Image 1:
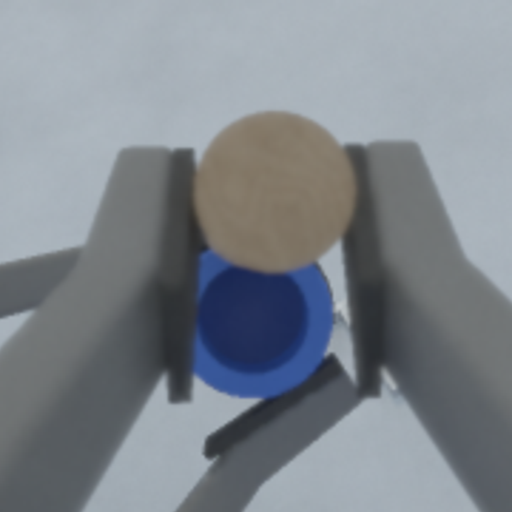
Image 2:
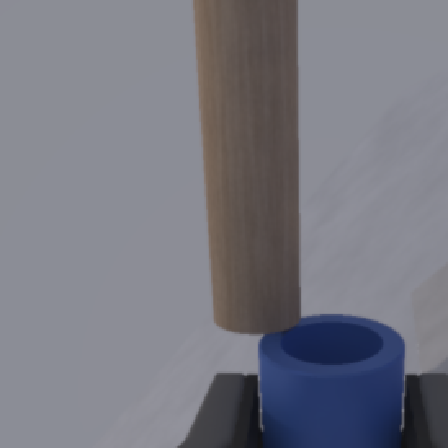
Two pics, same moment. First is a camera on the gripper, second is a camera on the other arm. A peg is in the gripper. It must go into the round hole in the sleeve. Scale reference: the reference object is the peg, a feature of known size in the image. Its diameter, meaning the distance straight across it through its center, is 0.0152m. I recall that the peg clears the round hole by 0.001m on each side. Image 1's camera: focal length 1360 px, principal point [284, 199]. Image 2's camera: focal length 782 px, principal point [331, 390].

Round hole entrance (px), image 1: [252, 318]
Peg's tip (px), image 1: [250, 216]
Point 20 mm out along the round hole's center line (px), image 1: [254, 325]
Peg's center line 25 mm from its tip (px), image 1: [255, 210]
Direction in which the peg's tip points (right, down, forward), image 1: [-0.06, 0.04, 1.00]
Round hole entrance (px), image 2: [331, 342]
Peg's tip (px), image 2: [257, 317]
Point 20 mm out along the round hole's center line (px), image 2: [331, 224]
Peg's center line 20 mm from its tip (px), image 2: [253, 204]
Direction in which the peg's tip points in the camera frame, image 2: [-0.01, 0.89, 0.45]
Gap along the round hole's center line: 0.9 mm
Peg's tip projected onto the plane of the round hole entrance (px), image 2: [257, 322]
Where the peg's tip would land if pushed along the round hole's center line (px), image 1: [250, 216]
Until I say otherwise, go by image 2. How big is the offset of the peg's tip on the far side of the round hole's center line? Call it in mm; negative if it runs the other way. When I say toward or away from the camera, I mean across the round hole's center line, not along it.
8.9
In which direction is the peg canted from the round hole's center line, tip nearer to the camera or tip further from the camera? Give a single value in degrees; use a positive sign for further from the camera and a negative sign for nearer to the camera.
-1
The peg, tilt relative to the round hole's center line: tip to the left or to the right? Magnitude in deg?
Left, 1°
